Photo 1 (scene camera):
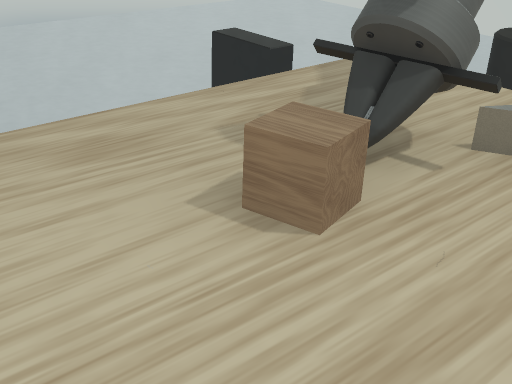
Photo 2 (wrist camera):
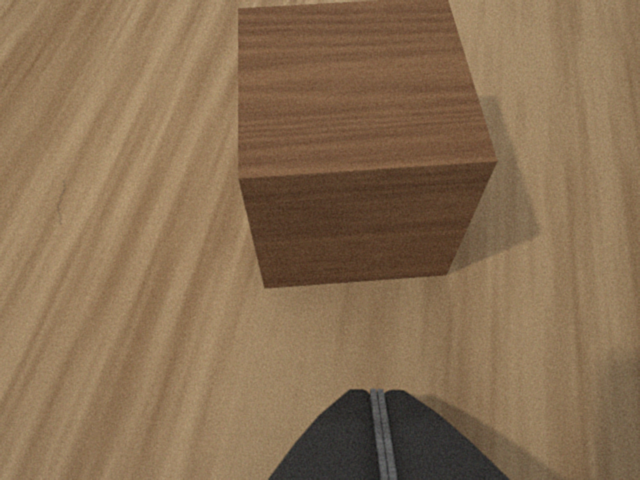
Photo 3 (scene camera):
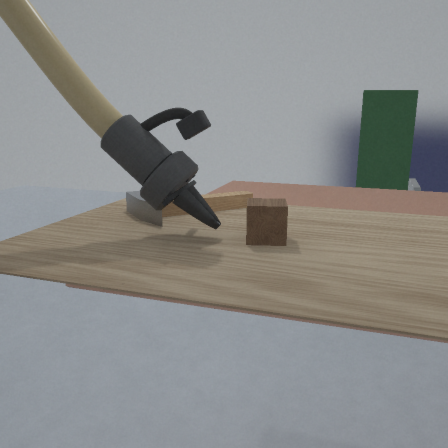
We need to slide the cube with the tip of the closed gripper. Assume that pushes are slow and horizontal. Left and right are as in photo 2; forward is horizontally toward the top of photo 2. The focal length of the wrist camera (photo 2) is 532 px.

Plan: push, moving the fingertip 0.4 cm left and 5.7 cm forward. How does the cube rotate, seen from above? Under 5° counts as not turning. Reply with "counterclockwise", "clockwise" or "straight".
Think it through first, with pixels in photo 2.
The push goes from [376, 402] to [347, 181].
In photo 2, it goes mostly up.
The center of mass is at [350, 151]. Projected to the push's height, it's at [348, 173].
The push's line passes through the center of mass.
Pushing up, through the center of mass, slides it with almost no turn.
Answer: straight
